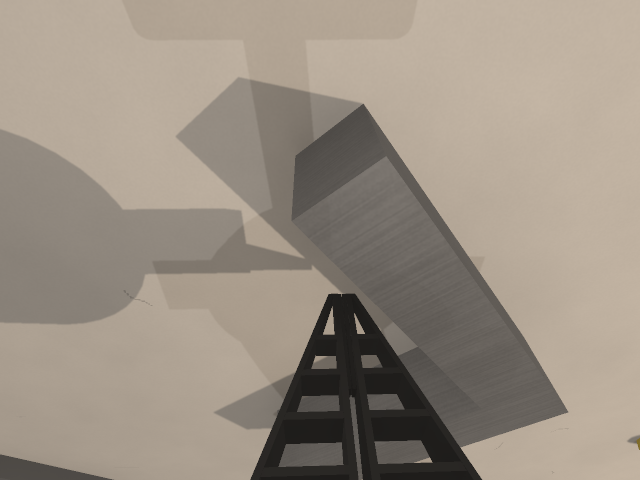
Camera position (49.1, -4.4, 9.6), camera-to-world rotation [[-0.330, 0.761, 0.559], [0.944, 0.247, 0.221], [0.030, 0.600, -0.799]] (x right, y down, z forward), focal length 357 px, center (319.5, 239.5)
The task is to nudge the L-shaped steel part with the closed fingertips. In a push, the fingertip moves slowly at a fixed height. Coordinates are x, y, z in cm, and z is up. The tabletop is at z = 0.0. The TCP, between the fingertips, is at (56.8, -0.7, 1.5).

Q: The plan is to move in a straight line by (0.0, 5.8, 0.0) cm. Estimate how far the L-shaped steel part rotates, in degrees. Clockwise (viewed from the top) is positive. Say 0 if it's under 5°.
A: 25

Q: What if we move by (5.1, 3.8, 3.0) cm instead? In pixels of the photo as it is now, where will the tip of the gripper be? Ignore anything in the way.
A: (393, 474)
